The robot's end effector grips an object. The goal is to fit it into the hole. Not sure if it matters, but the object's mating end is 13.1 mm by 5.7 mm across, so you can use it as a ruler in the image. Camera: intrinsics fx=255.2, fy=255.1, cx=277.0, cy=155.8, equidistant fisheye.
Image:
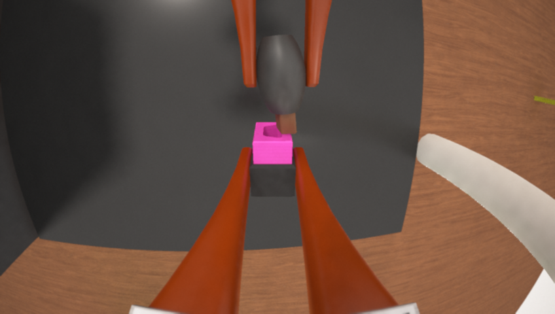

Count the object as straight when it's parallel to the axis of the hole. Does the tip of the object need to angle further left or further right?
Further left

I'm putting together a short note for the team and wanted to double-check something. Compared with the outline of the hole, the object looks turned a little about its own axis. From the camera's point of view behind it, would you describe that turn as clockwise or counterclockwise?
Counterclockwise

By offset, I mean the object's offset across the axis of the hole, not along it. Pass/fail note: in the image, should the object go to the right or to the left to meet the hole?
To the left
